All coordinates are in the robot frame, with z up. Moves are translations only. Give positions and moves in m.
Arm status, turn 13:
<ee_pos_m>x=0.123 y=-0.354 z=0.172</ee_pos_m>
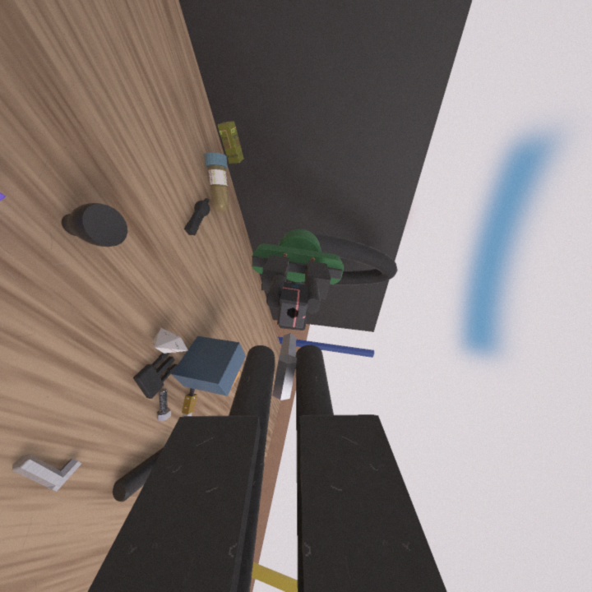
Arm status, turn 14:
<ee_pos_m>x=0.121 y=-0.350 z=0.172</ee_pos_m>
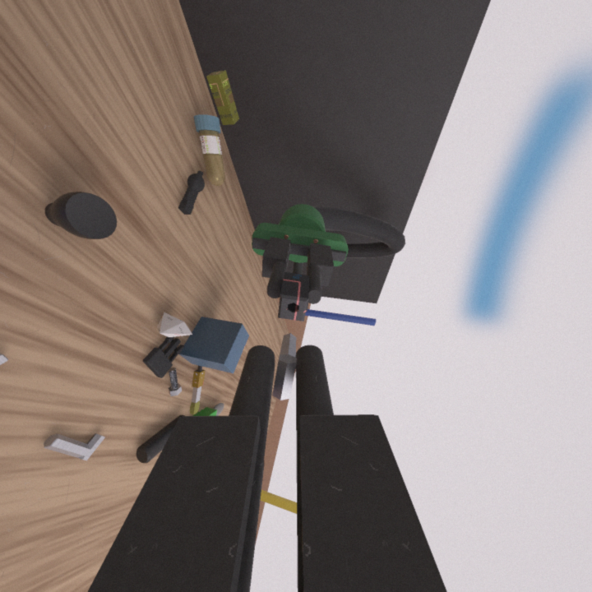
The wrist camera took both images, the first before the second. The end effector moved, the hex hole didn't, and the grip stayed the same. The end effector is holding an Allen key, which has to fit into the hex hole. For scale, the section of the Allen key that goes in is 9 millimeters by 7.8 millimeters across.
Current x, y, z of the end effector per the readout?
x=0.121 y=-0.350 z=0.172

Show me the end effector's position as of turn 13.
x=0.123 y=-0.354 z=0.172
